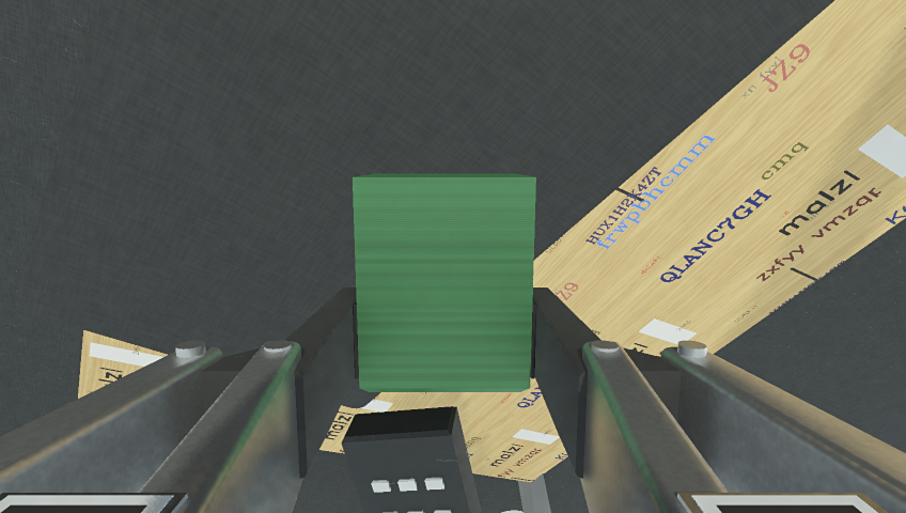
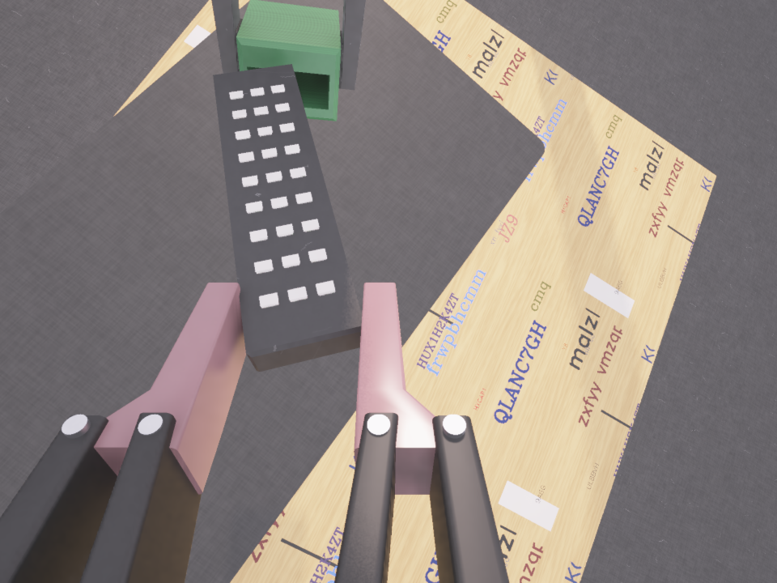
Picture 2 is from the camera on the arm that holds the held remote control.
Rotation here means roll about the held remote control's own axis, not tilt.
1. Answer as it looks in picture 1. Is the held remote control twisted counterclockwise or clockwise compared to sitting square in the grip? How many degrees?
counterclockwise, 1°
